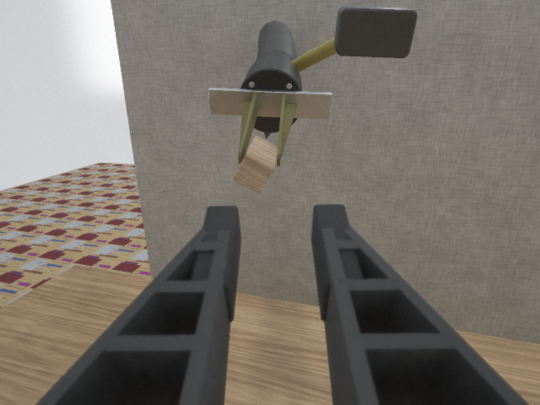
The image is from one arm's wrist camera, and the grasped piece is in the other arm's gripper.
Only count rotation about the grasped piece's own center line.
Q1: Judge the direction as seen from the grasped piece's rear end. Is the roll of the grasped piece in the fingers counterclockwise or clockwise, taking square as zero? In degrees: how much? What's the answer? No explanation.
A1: counterclockwise, 25°
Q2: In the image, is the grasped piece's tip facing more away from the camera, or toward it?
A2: toward
